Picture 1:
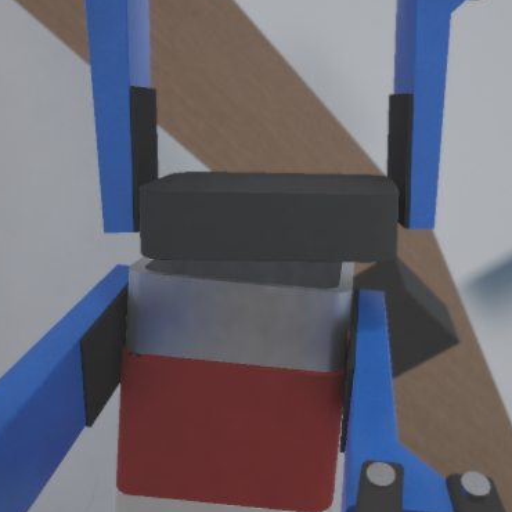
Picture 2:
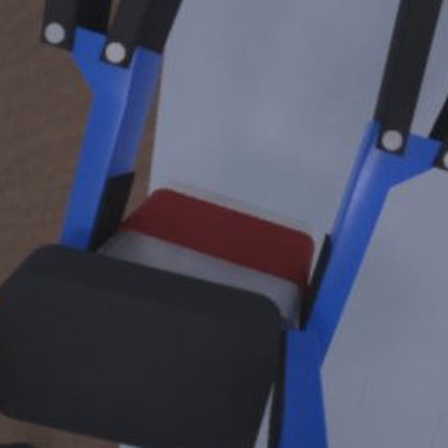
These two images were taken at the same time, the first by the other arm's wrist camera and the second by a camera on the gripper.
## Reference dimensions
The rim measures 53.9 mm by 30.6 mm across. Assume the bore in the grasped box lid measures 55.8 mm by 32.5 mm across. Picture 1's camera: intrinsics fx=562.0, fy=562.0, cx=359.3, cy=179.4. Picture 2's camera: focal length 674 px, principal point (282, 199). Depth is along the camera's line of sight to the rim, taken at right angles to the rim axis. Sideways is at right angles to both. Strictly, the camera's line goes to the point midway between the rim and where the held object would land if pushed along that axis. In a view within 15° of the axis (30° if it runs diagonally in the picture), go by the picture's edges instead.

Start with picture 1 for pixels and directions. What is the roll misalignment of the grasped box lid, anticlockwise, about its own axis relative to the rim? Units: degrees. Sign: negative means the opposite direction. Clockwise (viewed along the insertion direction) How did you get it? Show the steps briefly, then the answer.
Across its leading end, its midline runs from (157, 240) to (393, 243)
Matched to the rim, that would run from (159, 239) to (393, 244)
So it's rolled about 2° anticlockwise
Answer: 2

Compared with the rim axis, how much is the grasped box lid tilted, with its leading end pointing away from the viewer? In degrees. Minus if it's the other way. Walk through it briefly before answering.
Leading end at (276, 241)
10 mm back along its center line: (276, 203)
If it were straight, that would be at (279, 203)
The difference has a component of 0.2 px away from the viewer
At about 0.78 px/mm, that's 0.2 / 0.78 = 0.3 mm
Its tail end leans asin(0.3 / 10) = 2° that way, so its leading end points toward the viewer
Answer: -2

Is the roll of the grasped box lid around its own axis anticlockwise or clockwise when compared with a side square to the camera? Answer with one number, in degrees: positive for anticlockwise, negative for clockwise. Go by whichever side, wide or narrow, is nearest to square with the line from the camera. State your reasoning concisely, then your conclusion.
Across its leading end, its midline runs from (157, 240) to (393, 243)
Square to the camera, that would run from (153, 243) to (391, 240)
So it's rolled about 7° clockwise
Answer: -7

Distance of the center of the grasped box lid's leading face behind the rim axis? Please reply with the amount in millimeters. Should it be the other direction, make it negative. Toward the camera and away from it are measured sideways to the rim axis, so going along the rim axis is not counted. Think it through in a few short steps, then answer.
Picture 1: leading end at (276, 241), rim at (250, 263)
Picture 2: leading end at (146, 336), rim at (178, 341)
Let g be the gap along the axis, d the offset away from picture 1's camera, and s the offset to the right in picture 1
s ≈ 6.0 mm
In picture 1 it looks 5.8 mm out along the axis: 0.95 g + 0.3 d - 0.01 s = 5.8
In picture 2 it looks 2.2 mm out along the axis: 0.54 g + 0.8 d + 0.27 s = 2.2
Solving: g = 7.5 mm, d = -4.4 mm
Answer: -4.4

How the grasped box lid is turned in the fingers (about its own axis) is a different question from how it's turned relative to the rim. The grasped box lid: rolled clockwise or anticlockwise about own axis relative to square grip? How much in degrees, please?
clockwise, 7 degrees

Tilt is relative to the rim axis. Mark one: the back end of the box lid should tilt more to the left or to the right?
right

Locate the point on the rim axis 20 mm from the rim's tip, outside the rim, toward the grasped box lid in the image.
(256, 188)

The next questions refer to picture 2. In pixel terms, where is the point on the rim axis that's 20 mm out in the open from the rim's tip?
(154, 387)

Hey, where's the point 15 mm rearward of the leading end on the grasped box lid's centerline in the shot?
(130, 373)

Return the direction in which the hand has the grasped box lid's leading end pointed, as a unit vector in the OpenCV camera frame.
[0.03, -0.32, 0.95]

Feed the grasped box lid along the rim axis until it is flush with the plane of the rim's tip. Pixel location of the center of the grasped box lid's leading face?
(155, 321)

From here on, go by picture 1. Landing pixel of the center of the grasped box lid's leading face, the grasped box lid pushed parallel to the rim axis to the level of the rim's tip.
(273, 270)

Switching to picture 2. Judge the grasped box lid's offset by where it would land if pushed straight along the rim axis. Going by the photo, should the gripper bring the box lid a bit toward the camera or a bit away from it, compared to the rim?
A bit away from the camera, 1.9 mm.

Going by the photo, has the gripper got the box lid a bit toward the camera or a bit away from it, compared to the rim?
A bit toward the camera, 1.9 mm.
